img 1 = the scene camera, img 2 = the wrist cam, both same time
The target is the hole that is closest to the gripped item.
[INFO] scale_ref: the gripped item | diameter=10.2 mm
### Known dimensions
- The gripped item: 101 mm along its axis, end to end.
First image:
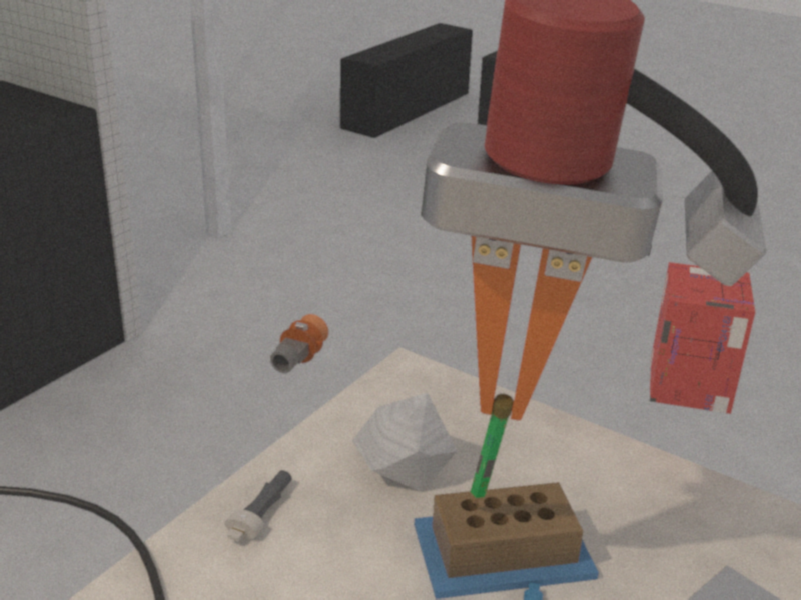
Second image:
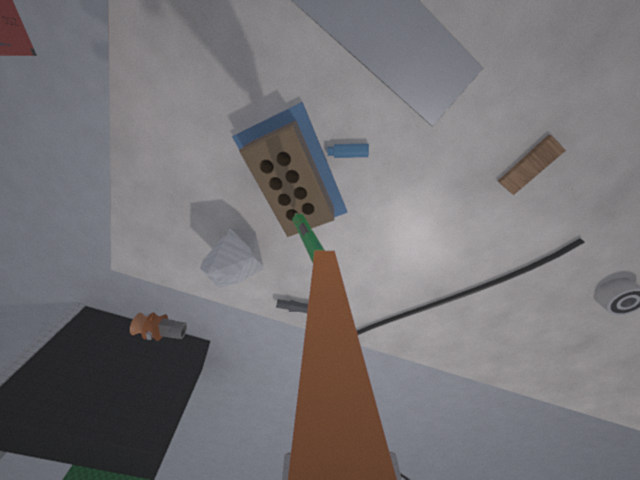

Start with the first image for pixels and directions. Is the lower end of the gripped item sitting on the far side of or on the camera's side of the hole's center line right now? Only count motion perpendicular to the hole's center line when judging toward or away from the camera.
camera's side
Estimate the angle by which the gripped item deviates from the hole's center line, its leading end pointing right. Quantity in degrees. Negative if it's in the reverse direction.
-6
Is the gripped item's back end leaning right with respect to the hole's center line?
yes
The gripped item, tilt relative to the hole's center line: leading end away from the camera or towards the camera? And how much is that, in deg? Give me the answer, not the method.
17° away
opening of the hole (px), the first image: (469, 505)
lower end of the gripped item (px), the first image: (474, 505)
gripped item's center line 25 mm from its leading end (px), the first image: (481, 481)
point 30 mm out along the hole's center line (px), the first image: (472, 465)
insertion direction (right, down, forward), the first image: [-0.03, 0.87, 0.50]
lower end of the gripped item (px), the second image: (295, 213)
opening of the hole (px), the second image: (292, 214)
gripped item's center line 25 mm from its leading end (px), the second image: (301, 224)
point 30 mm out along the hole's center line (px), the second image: (286, 233)
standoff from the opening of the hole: 3.8 mm
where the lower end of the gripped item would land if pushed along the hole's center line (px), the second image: (296, 211)
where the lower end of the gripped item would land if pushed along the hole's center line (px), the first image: (473, 510)
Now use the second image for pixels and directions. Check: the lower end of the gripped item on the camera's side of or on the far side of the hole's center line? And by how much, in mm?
4.1 mm to the camera's side
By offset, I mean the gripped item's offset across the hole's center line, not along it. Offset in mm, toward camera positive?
4.1 mm
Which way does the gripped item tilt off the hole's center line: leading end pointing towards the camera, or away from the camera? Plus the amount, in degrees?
12° away
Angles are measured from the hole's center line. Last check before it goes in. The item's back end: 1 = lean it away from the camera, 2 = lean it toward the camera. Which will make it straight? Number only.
1
